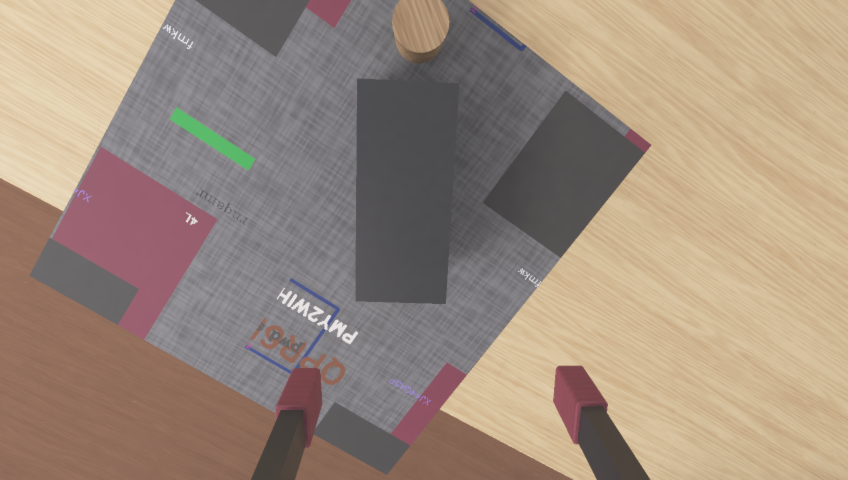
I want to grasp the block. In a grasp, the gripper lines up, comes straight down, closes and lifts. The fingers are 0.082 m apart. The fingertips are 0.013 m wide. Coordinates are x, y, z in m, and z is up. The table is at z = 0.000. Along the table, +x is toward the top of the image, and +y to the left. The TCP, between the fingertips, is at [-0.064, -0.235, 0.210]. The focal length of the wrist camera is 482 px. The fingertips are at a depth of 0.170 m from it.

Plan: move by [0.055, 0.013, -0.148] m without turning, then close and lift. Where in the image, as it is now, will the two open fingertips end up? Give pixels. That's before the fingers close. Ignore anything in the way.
[337, 173] and [470, 174]

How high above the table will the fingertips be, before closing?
0.062 m

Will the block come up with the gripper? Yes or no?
Yes
